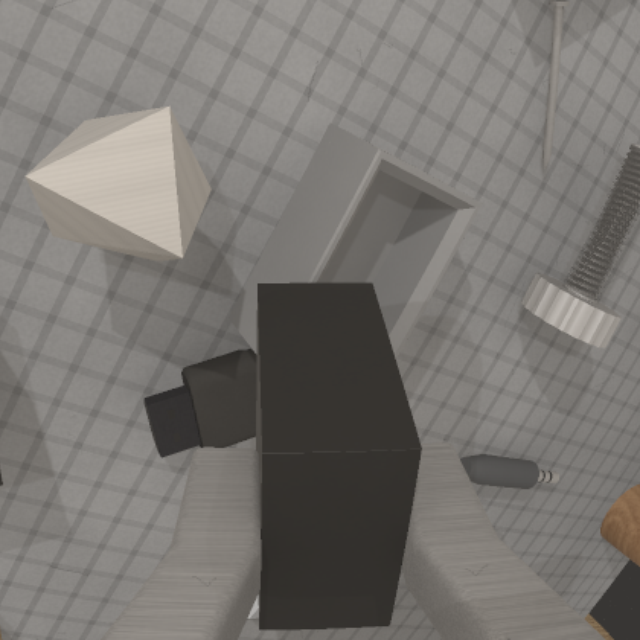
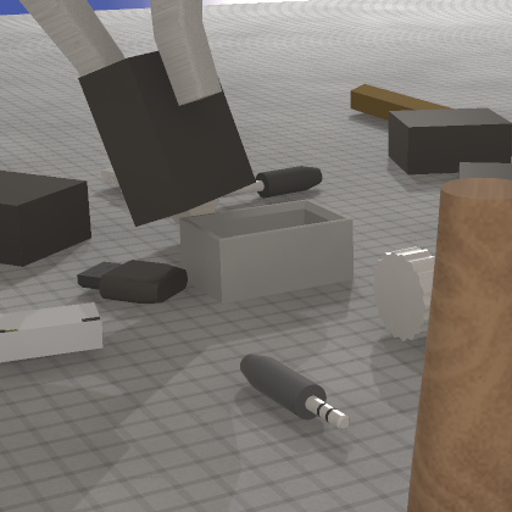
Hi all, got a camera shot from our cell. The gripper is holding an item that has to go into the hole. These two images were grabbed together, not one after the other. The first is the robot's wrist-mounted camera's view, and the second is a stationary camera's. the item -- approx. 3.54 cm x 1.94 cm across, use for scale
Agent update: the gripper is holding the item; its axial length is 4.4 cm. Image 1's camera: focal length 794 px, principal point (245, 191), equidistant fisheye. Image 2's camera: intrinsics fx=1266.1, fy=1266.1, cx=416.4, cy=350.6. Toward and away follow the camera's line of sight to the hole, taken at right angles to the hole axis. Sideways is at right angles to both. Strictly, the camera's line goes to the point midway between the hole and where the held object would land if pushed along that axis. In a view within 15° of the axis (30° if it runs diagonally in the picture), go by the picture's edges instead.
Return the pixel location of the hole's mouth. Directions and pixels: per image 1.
(378, 282)
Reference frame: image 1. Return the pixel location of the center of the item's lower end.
(311, 370)
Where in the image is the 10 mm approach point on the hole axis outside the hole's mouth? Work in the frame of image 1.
(407, 305)
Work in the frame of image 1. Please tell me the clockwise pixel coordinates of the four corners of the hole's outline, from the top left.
(385, 173), (464, 213), (371, 379), (287, 354)
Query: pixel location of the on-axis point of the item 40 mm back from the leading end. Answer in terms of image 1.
(331, 530)
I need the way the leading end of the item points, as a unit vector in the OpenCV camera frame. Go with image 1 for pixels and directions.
[0.00, -0.36, 0.93]
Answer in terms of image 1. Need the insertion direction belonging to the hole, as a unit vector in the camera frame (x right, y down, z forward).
[-0.36, -0.31, 0.88]
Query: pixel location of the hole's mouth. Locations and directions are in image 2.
(266, 218)
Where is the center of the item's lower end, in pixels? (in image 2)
(197, 204)
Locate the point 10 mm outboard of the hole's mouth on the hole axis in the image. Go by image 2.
(265, 185)
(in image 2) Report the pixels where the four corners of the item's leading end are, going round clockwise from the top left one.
(135, 227), (208, 197), (256, 182), (185, 211)
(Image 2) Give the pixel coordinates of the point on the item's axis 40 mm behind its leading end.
(148, 71)
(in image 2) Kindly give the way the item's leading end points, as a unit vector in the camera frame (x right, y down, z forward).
[0.32, 0.92, 0.21]
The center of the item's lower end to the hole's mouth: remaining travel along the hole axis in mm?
5 mm
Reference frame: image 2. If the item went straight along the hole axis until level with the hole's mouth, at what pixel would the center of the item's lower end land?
(198, 220)
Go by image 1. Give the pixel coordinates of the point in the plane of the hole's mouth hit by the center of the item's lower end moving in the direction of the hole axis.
(299, 356)
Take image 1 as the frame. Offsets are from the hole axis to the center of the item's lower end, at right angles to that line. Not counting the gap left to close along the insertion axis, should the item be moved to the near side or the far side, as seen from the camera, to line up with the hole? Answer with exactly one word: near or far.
far
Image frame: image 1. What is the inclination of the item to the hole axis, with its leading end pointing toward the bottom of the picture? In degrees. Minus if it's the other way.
-17
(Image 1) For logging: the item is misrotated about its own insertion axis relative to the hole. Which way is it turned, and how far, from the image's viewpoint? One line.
counterclockwise 29 degrees
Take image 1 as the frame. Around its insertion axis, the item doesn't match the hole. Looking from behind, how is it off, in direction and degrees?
Counter-clockwise by 29°
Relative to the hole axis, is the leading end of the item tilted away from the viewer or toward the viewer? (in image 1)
away
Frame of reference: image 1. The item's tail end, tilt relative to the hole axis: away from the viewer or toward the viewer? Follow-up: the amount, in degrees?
toward, 13°
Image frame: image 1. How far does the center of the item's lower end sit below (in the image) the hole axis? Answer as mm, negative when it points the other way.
20
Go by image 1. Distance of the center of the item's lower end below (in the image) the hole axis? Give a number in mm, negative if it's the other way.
20
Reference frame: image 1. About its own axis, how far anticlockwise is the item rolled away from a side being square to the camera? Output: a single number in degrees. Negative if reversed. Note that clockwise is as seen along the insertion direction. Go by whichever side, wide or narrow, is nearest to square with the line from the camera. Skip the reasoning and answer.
-8
